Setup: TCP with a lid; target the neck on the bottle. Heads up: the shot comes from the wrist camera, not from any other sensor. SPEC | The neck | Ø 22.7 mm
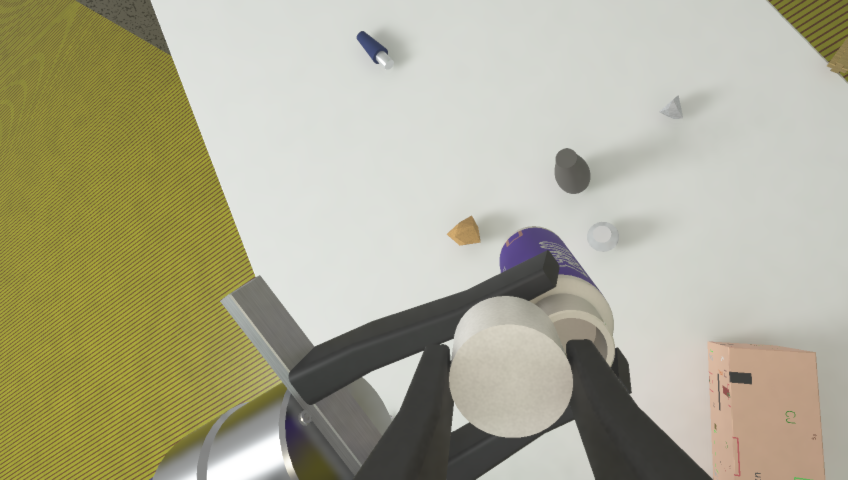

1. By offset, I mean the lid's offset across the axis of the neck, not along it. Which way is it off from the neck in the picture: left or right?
Left

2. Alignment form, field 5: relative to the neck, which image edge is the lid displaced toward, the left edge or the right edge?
Left edge

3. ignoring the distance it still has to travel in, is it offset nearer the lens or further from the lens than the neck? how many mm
nearer the lens, 5.7 mm
